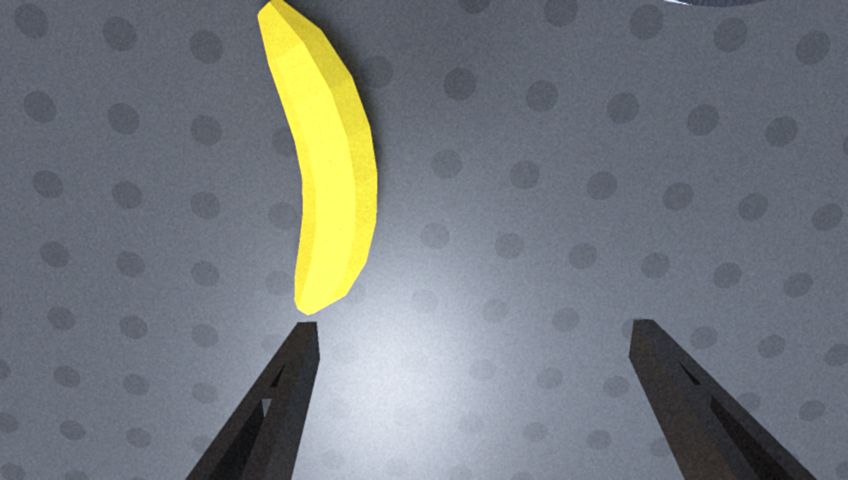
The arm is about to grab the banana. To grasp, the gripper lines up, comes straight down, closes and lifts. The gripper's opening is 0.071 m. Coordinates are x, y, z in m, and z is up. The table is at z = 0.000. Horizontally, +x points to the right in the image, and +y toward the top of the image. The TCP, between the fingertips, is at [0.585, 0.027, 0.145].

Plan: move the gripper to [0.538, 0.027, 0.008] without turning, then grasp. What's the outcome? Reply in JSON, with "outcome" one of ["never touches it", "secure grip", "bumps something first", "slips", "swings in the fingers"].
{"outcome": "secure grip"}

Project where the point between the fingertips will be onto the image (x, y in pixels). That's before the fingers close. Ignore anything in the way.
[341, 163]

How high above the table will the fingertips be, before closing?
0.008 m

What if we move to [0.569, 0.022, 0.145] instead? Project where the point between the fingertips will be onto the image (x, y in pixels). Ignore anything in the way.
[403, 358]

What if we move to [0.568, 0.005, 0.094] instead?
[404, 309]
